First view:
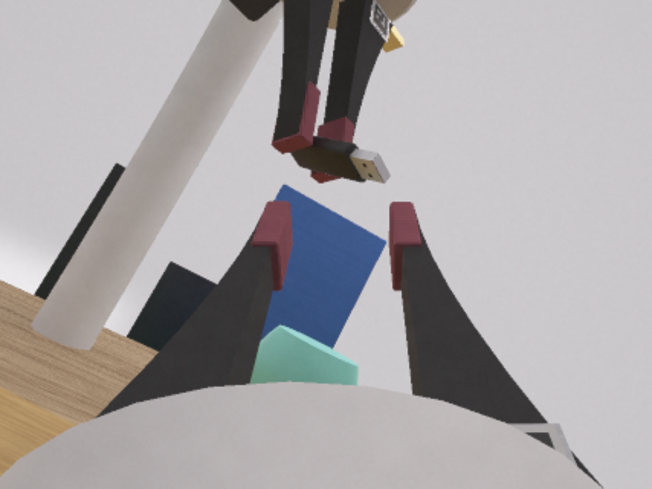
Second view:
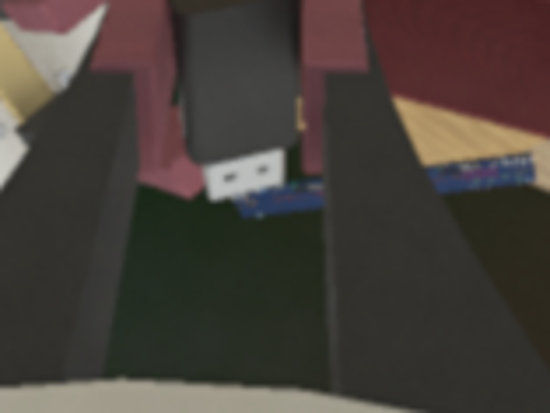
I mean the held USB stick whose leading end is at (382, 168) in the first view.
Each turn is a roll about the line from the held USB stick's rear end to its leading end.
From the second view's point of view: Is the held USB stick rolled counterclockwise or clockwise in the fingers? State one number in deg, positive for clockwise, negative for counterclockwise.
-16

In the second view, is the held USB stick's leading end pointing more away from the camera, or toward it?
Away
